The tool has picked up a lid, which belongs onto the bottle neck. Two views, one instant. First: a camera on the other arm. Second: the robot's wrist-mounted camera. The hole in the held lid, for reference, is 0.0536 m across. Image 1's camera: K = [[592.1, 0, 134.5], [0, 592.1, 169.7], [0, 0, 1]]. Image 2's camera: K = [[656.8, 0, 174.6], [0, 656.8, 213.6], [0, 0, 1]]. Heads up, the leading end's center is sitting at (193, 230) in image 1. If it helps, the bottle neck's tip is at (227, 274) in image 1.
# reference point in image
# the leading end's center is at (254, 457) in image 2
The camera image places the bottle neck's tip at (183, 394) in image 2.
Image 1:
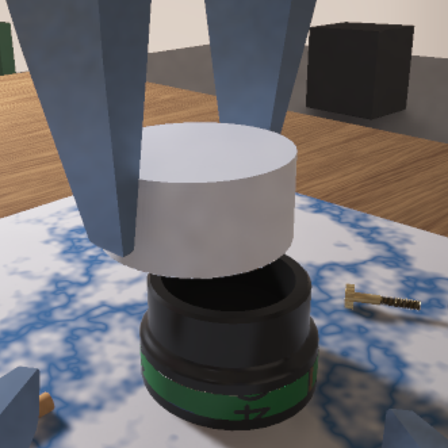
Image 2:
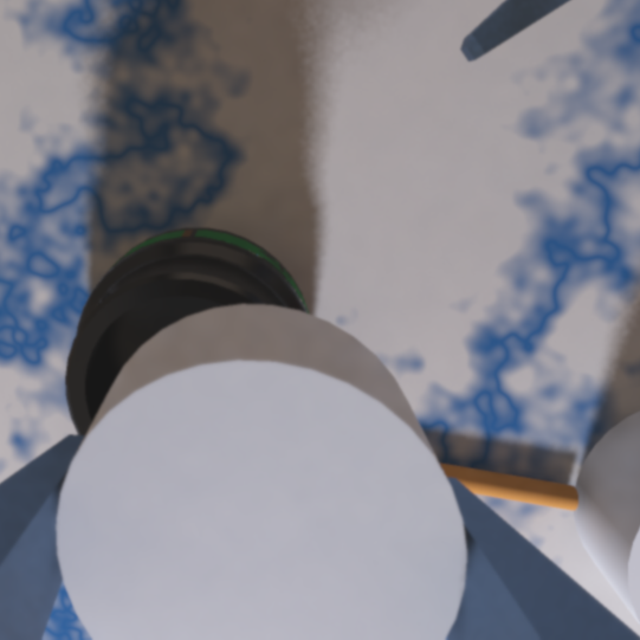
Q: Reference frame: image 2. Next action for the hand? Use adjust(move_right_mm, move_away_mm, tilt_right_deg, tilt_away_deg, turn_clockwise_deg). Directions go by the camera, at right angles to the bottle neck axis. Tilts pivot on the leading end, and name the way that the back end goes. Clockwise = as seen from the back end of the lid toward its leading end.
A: adjust(-15.3, 0.0, 0, 0, 0)
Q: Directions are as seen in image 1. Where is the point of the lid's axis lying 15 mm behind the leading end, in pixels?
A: (193, 183)
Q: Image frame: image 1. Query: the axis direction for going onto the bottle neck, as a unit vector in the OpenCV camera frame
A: [0.05, 0.94, 0.32]
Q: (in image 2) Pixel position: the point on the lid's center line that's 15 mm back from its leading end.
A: (254, 507)
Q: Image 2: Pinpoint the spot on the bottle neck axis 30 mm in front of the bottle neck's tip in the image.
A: (163, 470)
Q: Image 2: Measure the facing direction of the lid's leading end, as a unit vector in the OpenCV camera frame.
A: [0.13, -0.16, 0.98]
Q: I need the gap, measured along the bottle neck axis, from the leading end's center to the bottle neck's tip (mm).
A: 20.9
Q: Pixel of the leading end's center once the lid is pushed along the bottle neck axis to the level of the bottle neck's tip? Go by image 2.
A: (255, 405)
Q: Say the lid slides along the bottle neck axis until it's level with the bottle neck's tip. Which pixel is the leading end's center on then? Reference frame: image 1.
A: (195, 292)
